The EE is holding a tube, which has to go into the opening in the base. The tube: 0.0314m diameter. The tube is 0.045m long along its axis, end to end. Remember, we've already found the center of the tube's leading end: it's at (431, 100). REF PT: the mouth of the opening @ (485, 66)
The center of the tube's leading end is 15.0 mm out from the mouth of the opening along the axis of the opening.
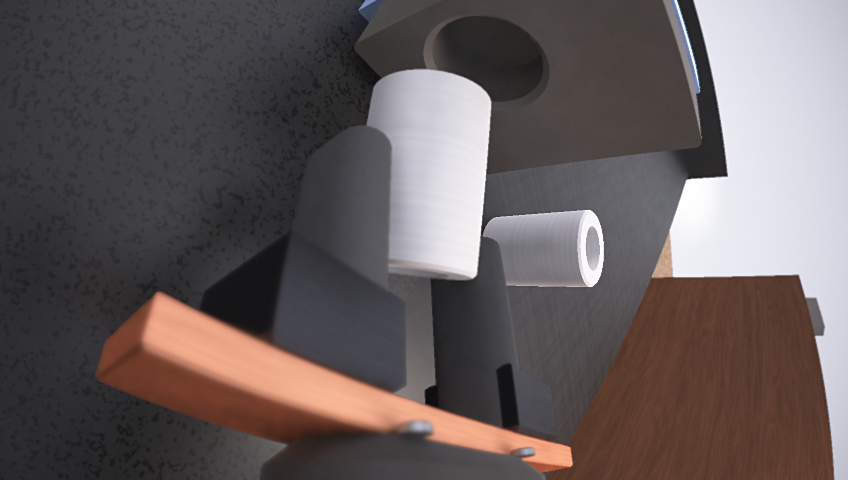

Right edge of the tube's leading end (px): (489, 110)
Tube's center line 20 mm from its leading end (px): (422, 171)
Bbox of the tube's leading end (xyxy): [372, 69, 490, 125]
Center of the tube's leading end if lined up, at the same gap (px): (473, 103)
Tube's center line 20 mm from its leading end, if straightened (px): (407, 159)
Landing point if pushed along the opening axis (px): (446, 64)

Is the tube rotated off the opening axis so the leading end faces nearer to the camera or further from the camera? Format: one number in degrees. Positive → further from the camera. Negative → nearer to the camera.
-12.7

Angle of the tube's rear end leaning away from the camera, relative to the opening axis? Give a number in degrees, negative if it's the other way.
12.7

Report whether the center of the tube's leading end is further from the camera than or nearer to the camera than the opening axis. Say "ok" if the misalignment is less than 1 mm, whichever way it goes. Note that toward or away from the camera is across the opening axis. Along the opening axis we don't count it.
Further

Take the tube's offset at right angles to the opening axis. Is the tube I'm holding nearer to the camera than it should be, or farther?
It's farther than it should be.

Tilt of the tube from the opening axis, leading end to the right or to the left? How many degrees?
12.4° left

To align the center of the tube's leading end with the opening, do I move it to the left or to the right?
Right

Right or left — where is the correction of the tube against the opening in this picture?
Right
